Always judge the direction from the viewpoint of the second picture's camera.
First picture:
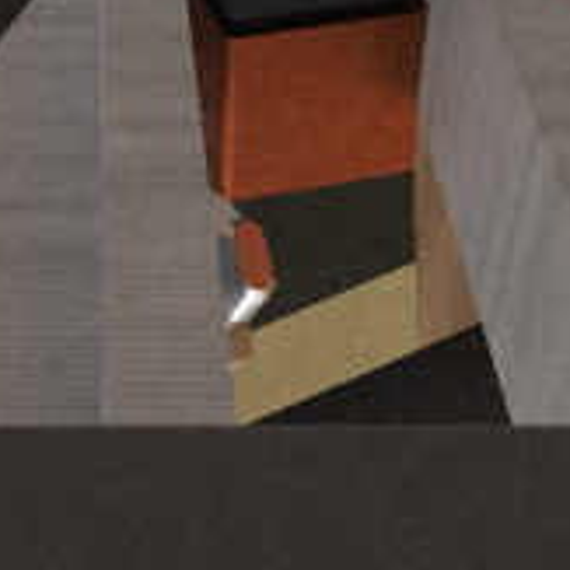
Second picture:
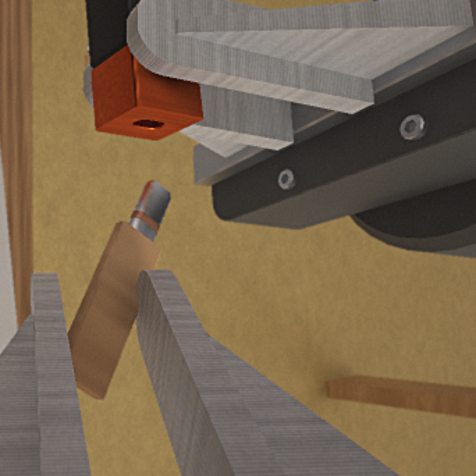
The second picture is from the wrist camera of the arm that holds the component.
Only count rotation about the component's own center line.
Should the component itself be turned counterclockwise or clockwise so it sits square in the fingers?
Counterclockwise
